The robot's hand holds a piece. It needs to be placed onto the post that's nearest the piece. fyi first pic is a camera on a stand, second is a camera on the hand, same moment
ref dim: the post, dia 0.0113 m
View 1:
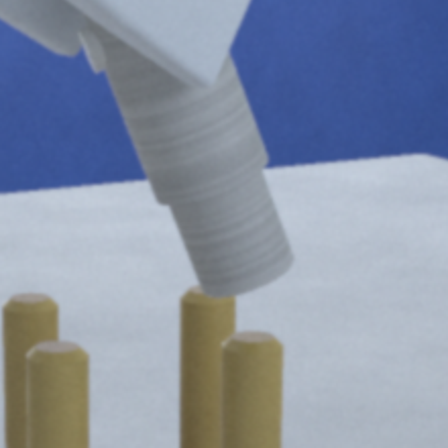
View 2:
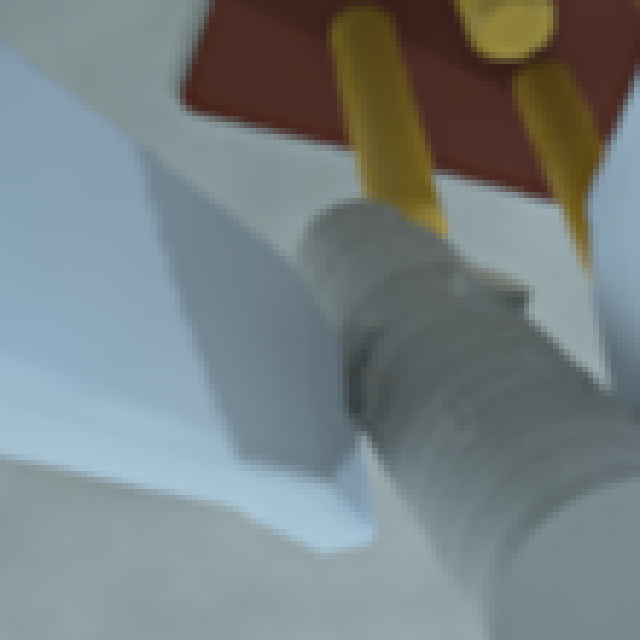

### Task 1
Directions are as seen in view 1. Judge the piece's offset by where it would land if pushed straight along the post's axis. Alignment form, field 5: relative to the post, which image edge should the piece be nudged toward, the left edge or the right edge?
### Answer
Right edge

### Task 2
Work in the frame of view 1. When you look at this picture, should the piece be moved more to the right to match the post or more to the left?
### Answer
right

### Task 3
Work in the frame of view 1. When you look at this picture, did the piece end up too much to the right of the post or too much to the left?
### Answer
left

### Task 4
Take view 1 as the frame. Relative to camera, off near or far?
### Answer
Near

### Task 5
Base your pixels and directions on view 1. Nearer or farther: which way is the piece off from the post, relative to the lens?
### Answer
Nearer

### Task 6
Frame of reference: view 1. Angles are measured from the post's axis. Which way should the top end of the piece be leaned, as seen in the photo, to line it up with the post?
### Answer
Right

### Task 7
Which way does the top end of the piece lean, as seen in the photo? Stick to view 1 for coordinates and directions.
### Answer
Left

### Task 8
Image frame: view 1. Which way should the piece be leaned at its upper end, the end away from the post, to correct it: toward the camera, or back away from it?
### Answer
Back away from it

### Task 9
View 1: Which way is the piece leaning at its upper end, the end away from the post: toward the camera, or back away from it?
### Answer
Toward the camera

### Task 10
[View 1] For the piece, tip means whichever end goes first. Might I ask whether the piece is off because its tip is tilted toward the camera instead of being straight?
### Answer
No
